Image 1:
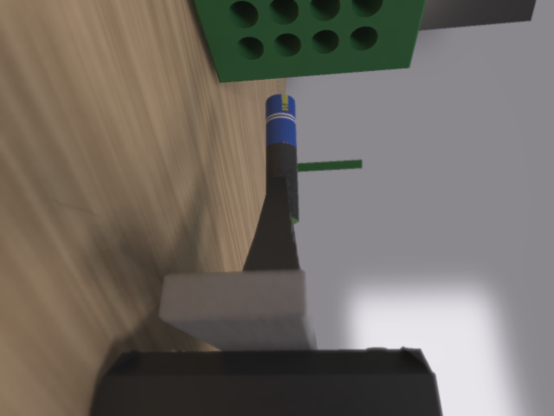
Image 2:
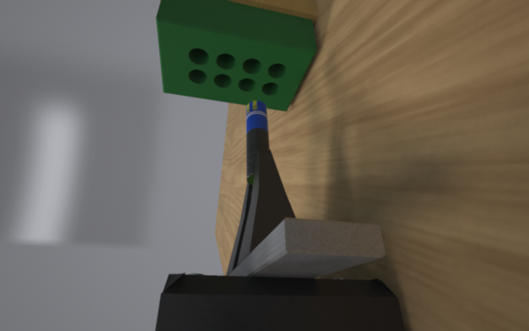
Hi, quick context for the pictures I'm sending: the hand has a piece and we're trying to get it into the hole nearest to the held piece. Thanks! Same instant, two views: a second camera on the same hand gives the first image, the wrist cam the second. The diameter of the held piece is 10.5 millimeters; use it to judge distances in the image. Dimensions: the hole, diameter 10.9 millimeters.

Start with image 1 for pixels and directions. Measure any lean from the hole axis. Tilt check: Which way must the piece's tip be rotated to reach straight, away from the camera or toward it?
The tip must be rotated 8° away from the camera.
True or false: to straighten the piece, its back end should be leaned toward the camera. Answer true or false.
true
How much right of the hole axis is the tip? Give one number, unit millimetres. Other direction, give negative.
-2.6
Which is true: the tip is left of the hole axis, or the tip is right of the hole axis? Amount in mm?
2.6 mm left
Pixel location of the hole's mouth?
[287, 45]
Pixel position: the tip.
[280, 102]
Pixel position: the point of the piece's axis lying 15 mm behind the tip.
[281, 139]
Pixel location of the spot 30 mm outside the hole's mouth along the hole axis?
[287, 103]
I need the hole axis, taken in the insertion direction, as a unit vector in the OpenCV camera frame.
[0.00, -0.88, 0.48]
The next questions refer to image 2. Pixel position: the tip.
[256, 108]
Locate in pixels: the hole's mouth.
[252, 66]
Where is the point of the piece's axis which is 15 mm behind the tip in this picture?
[257, 129]
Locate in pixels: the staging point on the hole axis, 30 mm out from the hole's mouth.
[251, 108]
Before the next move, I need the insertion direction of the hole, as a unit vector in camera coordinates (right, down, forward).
[0.00, -0.88, 0.48]
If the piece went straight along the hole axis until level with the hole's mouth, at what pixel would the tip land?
[256, 67]
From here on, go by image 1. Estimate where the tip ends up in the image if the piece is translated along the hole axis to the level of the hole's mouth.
[280, 45]
